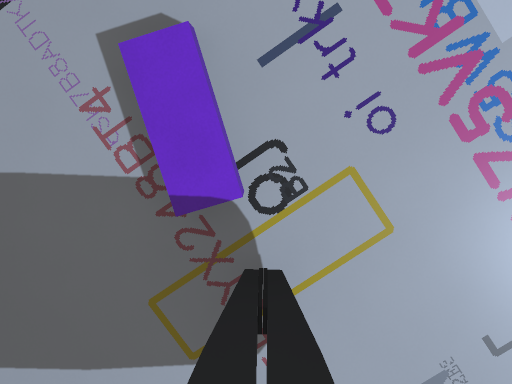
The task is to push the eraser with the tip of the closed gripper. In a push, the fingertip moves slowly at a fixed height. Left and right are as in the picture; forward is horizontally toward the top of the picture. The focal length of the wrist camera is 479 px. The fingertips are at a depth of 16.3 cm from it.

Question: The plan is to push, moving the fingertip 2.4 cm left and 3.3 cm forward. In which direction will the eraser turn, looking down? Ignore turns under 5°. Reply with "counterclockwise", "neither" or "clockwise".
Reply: clockwise

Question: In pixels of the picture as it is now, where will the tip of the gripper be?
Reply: [191, 185]

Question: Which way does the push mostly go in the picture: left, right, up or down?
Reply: up

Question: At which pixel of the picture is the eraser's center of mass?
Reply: [185, 121]

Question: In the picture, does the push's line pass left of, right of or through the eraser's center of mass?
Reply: Left of it
